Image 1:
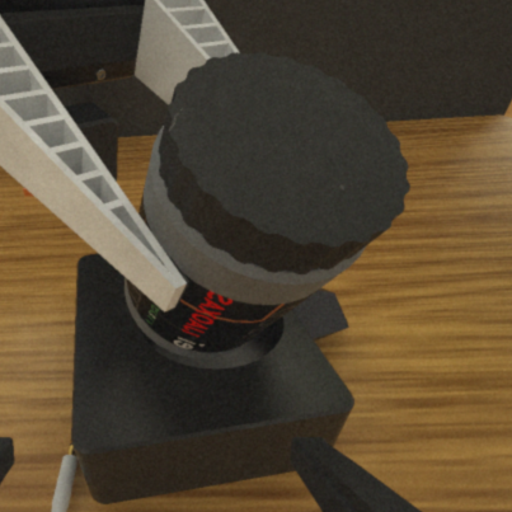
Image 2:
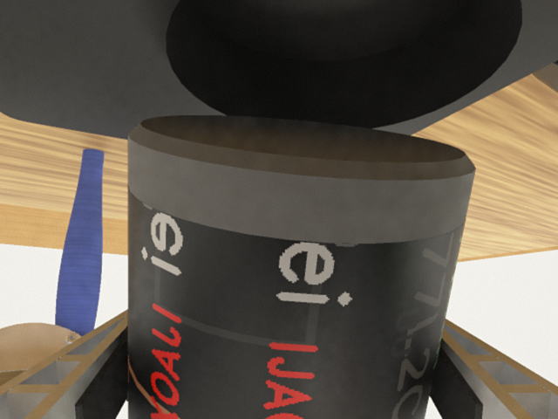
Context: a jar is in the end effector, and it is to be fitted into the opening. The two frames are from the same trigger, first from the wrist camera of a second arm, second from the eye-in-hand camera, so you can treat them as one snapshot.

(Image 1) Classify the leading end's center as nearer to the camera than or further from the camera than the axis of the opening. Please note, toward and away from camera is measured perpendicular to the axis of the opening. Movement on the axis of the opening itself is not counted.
nearer

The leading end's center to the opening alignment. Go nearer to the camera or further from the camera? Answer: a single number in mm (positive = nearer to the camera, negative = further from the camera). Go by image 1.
-3

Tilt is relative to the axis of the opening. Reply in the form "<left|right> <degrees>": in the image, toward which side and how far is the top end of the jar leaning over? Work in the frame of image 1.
right 16.1

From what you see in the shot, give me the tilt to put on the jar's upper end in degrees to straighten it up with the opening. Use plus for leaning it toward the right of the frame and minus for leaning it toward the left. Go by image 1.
-16.1°

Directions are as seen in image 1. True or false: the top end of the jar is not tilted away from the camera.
True

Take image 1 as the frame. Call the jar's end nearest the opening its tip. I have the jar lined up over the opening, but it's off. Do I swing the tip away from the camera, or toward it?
Toward the camera.

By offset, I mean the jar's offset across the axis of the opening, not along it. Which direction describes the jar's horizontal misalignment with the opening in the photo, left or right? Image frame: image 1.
Left
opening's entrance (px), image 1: (209, 314)
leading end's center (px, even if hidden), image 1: (194, 290)
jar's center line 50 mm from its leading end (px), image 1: (237, 223)
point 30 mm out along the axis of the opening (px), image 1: (212, 260)
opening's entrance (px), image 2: (336, 64)
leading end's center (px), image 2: (301, 132)
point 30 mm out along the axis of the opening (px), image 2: (341, 206)
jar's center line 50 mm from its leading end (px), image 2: (278, 361)
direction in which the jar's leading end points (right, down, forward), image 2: [0.09, -0.96, -0.27]
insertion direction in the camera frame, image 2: [0.00, -0.97, 0.25]
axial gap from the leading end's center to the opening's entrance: 16 mm
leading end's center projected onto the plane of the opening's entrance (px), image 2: (300, 57)
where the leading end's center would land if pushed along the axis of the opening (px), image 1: (194, 318)
